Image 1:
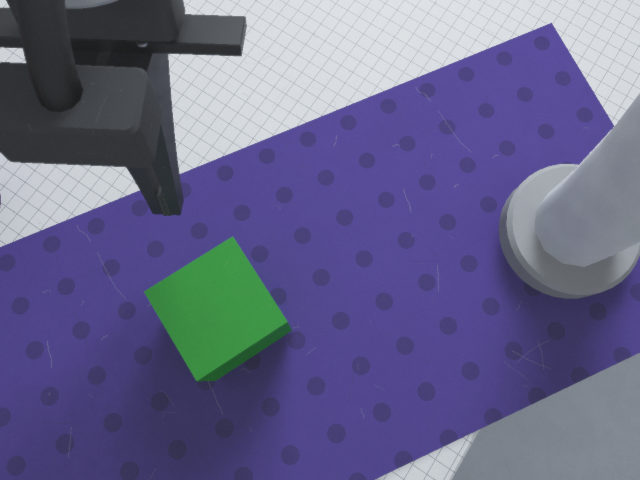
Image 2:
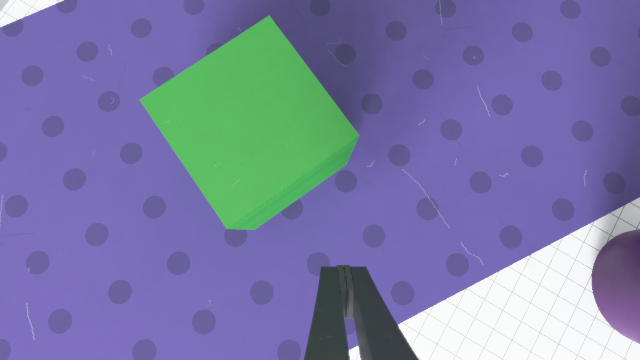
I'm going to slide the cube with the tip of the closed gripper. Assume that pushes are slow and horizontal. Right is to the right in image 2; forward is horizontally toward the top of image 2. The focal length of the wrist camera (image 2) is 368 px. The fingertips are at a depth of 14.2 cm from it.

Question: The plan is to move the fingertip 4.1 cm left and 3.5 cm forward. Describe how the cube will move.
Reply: It slides, and turns clockwise by about 20° (seen from above).

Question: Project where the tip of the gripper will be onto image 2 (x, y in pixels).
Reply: (239, 187)
